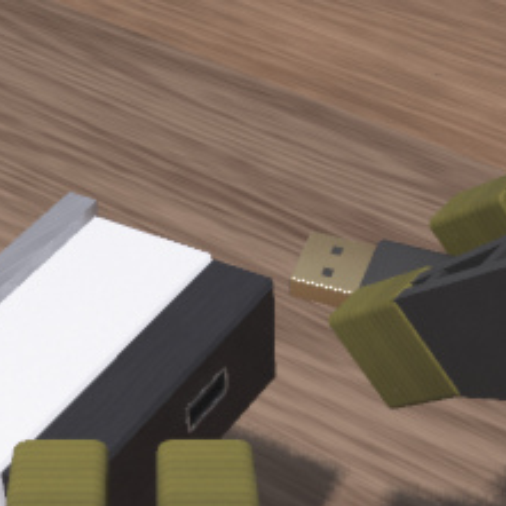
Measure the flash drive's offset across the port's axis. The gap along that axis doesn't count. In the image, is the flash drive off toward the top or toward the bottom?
Top
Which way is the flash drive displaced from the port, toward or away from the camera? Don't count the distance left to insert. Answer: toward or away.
toward
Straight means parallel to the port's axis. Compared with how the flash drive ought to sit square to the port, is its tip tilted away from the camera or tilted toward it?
Toward it
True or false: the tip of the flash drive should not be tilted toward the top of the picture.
False
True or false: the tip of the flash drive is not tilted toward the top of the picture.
True
